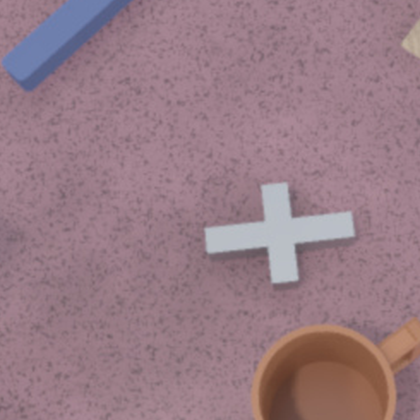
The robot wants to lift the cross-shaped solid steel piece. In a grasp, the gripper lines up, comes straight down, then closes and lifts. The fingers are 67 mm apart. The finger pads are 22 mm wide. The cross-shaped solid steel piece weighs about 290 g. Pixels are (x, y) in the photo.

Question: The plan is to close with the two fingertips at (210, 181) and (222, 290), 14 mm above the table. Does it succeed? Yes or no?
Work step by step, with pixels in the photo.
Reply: Way in: clear.
The fingers overlap it by 5 mm from their tips.
Width at the pads: 15 mm
Once gripped, the pads press on it head-on.
Weight: about 290 g
Center of mass: (280, 237), 35 mm horizontally from the middle of where it's gripped
The pads can hold that.
Answer: Yes
